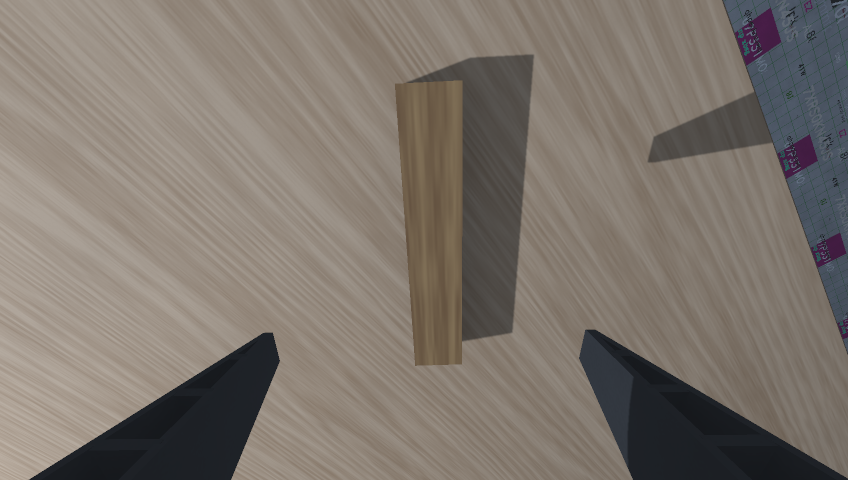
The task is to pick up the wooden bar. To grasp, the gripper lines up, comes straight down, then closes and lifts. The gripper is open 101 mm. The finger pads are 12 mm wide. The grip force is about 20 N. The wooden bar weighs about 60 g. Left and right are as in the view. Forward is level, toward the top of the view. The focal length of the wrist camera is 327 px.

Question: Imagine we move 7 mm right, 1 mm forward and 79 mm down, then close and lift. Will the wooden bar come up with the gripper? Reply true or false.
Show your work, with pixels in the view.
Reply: Open fingertips: [349, 246] and [532, 243]
Their height above the table: 16 mm
Way in: clear.
The fingers overlap it by 5 mm from their tips.
Width at the pads: 29 mm
Once gripped, the pads press on it head-on.
Weight: about 60 g
Center of mass: [434, 241], 1 mm horizontally from the middle of where it's gripped
The pads can hold that.
Answer: true

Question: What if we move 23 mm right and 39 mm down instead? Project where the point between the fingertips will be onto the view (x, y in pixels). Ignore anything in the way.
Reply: [480, 284]

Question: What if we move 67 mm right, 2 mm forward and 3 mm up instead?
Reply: [639, 345]

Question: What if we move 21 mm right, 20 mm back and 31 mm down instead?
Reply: [474, 333]

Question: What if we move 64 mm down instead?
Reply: [427, 258]

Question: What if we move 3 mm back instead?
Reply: [428, 351]

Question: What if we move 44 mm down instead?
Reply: [427, 278]

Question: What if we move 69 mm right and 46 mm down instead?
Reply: [578, 276]
